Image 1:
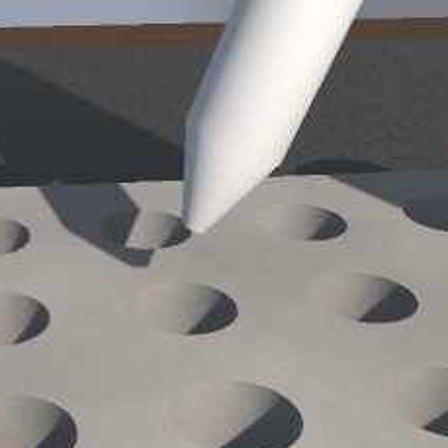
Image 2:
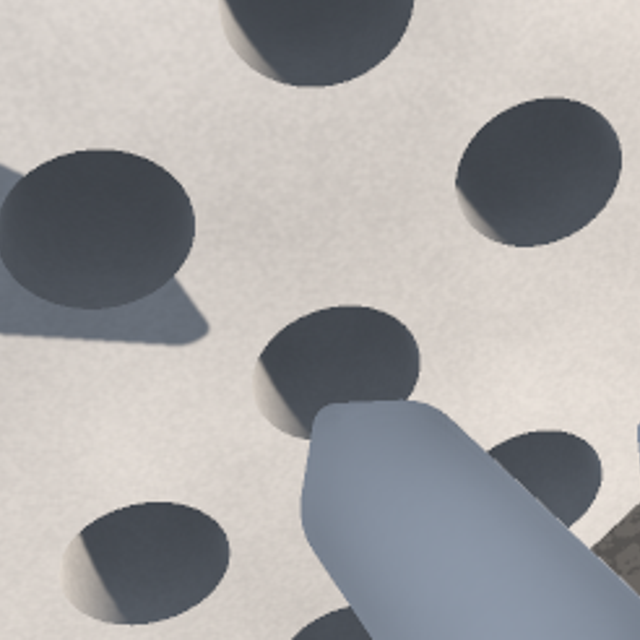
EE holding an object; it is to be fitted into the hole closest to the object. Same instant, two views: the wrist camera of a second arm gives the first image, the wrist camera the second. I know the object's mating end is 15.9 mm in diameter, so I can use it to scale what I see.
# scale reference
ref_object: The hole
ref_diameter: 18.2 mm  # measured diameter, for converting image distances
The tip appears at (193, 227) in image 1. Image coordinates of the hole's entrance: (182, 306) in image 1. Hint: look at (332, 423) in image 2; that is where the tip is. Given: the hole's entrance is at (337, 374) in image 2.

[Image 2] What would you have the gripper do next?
Tilt the object's back end 15 degrees to the left and 15 degrees further from the camera, pivoting on its tip. Move the object 1.5 mm to the right and 4.4 mm further from the camera. Then push it straight in.

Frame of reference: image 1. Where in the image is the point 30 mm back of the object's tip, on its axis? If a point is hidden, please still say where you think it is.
(284, 31)

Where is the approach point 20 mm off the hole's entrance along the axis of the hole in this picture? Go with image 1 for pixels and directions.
(195, 186)

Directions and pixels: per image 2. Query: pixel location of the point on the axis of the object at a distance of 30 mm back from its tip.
(464, 578)

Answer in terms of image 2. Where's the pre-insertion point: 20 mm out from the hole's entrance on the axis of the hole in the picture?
(366, 515)

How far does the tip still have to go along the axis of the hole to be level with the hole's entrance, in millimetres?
11.7 mm

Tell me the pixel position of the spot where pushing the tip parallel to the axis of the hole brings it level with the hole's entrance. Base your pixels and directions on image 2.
(317, 346)

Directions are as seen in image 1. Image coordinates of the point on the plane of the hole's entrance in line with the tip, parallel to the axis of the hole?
(186, 294)

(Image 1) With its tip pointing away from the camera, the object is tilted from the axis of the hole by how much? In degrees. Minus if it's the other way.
-8

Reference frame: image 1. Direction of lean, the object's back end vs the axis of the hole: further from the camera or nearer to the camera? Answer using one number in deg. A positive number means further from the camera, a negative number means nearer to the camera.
8
